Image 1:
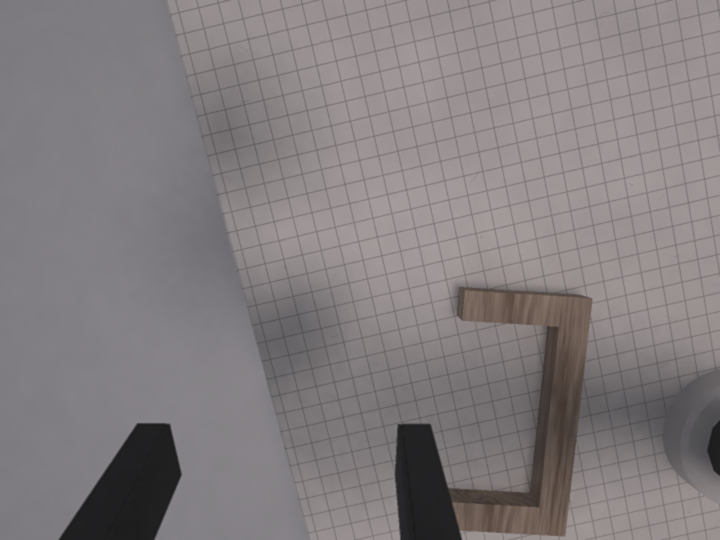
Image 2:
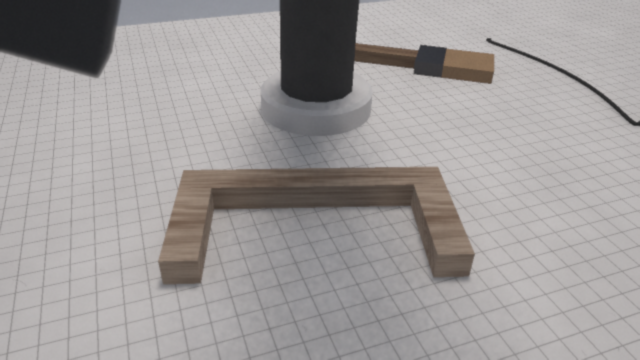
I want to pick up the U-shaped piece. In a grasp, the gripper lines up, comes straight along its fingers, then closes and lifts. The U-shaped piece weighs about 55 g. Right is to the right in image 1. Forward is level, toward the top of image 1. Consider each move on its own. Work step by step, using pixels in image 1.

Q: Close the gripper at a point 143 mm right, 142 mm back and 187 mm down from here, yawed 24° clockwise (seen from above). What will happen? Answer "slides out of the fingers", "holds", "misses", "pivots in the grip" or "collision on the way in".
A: Open fingertips: (488, 492) and (564, 524)
Their height above the table: -12 mm
Way in: a finger hits the U-shaped piece at (478, 531).
Answer: collision on the way in

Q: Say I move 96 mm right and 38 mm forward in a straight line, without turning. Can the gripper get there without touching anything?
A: Path of the gripper's tip: (286, 449) to (631, 317)
Height above the table: 175 mm to 175 mm
Nothing is in the way.
Answer: Yes

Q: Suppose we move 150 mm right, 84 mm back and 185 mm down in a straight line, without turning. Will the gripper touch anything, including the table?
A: Path of the gripper's tip: (286, 449) to (540, 433)
Height above the table: 175 mm to -10 mm
After 212 mm, a finger hits the U-shaped piece at (575, 445).
Answer: Yes.
